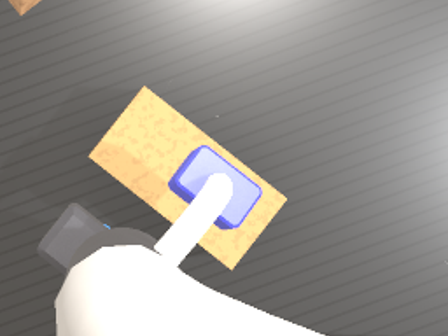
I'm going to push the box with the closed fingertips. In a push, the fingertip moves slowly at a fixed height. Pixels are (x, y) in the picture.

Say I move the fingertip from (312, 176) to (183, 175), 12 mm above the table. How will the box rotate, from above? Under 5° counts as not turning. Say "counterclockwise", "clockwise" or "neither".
clockwise
